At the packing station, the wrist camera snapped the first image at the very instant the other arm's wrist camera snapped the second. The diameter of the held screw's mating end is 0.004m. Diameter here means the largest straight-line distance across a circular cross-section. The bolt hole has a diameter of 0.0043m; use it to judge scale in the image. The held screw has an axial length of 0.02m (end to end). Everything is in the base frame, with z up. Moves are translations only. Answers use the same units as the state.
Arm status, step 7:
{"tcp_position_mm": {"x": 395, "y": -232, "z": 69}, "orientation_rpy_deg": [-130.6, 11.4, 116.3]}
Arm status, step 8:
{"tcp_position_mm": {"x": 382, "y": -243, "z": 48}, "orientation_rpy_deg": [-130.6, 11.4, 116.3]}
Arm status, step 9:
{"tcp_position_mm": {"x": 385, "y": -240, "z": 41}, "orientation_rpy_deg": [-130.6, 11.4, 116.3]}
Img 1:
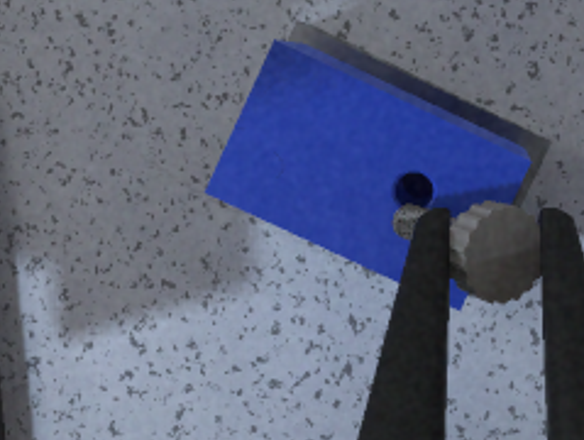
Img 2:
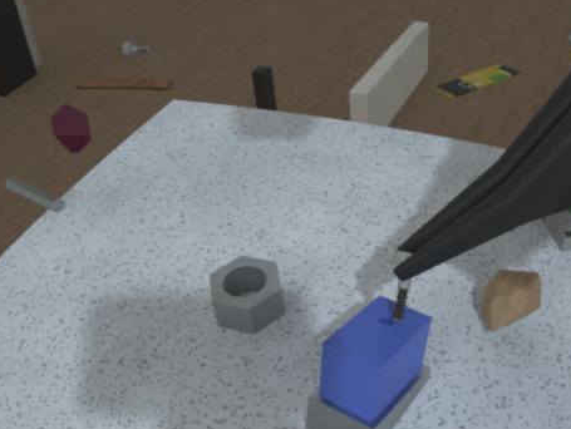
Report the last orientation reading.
[-130.6, 11.4, 116.3]

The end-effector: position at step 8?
{"x": 382, "y": -243, "z": 48}
